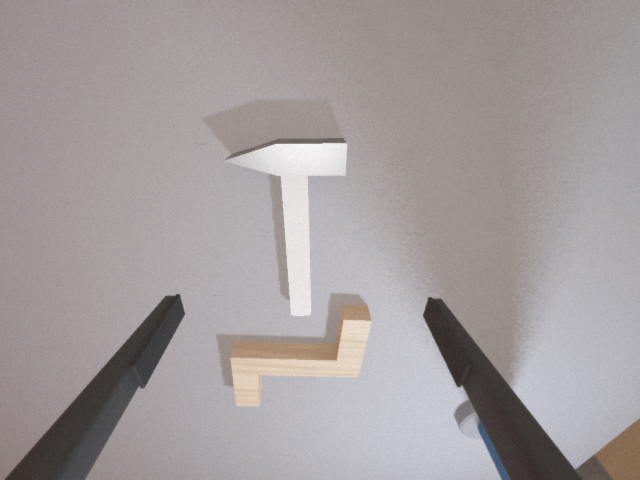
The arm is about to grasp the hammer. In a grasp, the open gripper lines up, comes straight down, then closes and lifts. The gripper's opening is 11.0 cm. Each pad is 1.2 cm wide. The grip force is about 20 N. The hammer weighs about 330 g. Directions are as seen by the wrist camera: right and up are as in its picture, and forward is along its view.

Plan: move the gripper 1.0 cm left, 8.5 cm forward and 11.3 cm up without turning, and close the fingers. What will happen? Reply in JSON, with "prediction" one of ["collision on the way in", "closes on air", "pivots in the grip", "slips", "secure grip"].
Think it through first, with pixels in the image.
Open fingertips: (225, 129) and (369, 134)
Their height above the table: 0.4 cm
Way in: clear.
The fingers overlap it by 1.9 cm from their tips.
They meet a corner or a slope.
That's too steep for friction to hold.
Answer: {"prediction": "slips"}

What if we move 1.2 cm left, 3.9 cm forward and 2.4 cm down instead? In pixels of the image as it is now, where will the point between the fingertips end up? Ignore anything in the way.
(290, 329)

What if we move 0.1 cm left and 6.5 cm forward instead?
(309, 282)
